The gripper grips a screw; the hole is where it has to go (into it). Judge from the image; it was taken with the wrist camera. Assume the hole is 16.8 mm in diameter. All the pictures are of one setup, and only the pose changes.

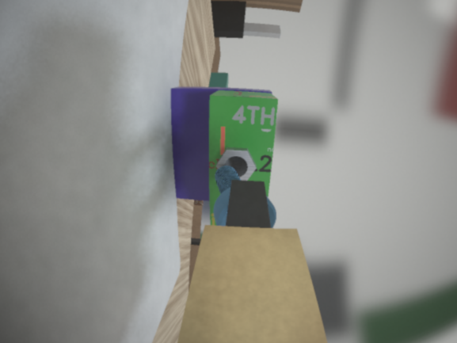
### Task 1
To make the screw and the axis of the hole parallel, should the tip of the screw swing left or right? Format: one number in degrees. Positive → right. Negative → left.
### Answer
15
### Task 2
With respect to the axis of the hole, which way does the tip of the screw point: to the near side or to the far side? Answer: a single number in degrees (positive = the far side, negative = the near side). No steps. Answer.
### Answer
4
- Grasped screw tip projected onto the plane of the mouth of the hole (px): (226, 172)
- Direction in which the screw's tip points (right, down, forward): [-0.27, -0.33, 0.90]

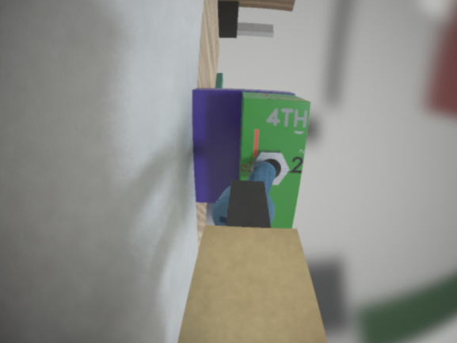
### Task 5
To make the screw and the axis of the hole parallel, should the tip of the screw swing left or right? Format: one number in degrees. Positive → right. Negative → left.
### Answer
-18
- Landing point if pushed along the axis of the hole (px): (264, 169)
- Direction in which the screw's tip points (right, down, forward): [0.28, -0.38, 0.88]

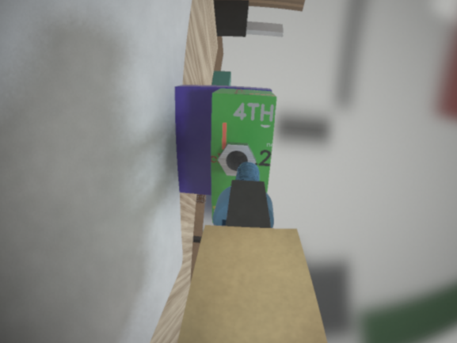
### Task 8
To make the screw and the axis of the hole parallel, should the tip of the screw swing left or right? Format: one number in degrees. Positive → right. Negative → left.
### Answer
-2
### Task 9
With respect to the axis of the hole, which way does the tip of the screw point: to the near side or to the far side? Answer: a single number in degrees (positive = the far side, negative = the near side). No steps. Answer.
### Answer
-1
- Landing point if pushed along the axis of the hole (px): (248, 164)
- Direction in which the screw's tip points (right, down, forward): [0.05, -0.38, 0.92]

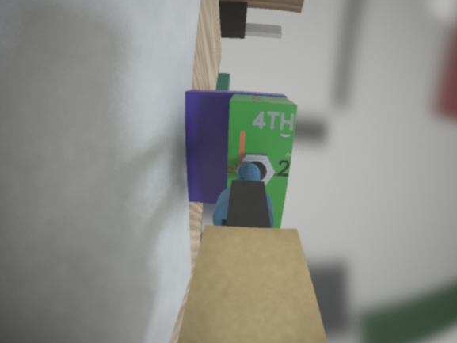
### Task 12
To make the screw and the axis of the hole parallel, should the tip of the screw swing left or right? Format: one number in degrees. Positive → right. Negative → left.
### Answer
-3
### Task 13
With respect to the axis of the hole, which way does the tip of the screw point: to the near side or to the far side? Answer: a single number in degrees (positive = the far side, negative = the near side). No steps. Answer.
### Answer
0
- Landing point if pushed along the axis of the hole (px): (249, 171)
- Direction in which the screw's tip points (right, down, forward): [0.06, -0.36, 0.93]
